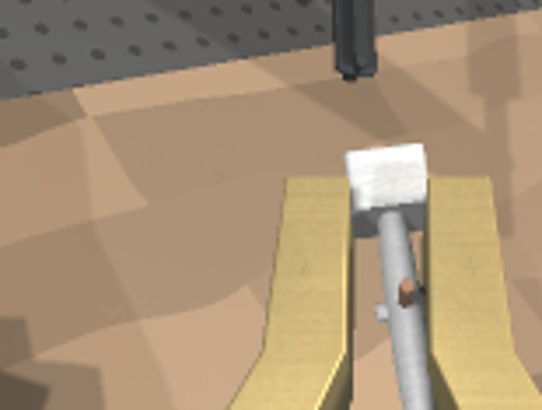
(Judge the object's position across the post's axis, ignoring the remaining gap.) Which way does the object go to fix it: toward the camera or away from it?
Toward the camera, 5 mm.
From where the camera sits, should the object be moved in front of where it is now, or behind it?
in front
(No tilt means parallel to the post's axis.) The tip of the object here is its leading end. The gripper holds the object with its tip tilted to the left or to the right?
The tip is tilted to the left.
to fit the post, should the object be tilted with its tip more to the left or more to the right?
right
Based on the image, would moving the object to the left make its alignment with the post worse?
No
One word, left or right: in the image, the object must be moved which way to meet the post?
left
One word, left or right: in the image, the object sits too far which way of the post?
right
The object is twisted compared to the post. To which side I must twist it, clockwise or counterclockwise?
Clockwise
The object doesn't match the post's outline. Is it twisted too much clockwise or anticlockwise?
anticlockwise
